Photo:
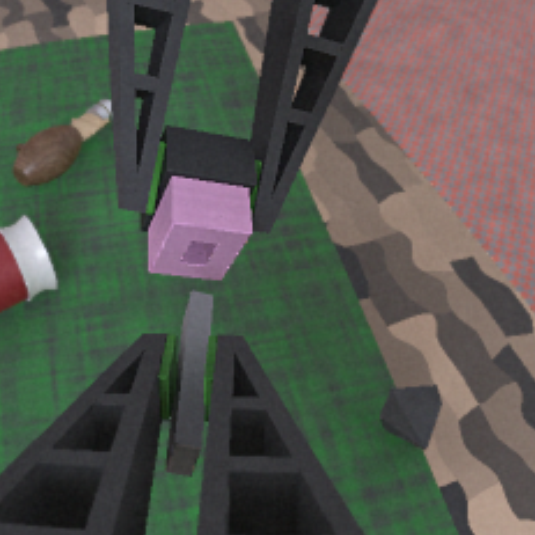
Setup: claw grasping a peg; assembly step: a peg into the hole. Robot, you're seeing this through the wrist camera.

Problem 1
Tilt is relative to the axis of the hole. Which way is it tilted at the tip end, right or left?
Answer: right
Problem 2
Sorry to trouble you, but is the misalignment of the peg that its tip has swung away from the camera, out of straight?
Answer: Yes
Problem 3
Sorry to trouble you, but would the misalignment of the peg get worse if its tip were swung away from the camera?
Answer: Yes
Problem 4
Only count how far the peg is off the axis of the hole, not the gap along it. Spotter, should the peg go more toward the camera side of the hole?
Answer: Yes
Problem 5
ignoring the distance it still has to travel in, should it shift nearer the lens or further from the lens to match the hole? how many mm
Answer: nearer the lens, 2 mm
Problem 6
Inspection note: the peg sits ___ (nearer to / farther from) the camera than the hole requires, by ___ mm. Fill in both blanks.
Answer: Farther from, 2 mm
